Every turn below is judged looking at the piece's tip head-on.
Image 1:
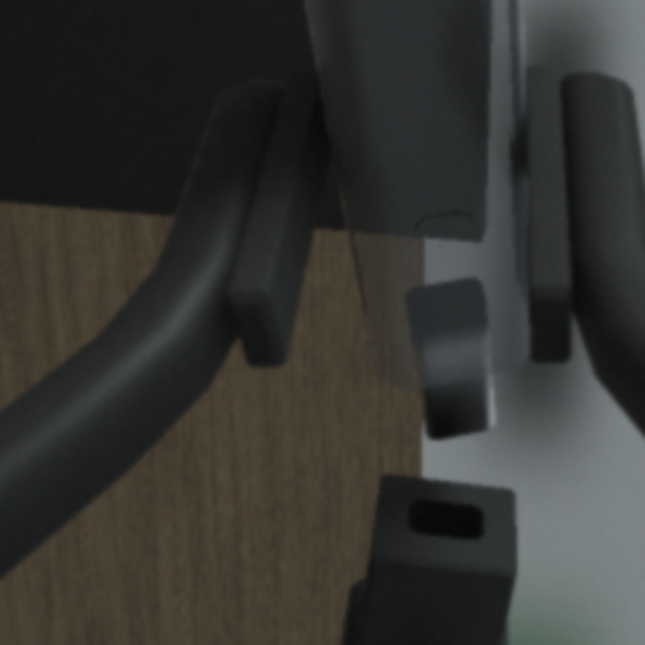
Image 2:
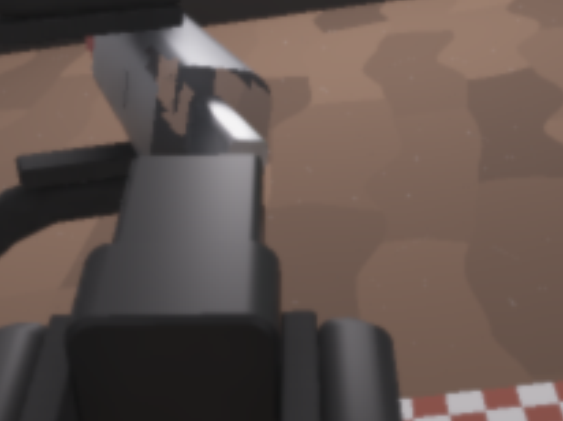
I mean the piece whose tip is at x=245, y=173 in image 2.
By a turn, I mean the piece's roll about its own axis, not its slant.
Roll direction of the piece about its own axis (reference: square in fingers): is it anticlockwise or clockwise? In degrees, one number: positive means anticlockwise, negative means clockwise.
-12
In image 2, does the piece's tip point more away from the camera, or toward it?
Toward
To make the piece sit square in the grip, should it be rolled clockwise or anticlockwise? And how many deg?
Anticlockwise, 12 degrees
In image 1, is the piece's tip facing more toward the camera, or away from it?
Away
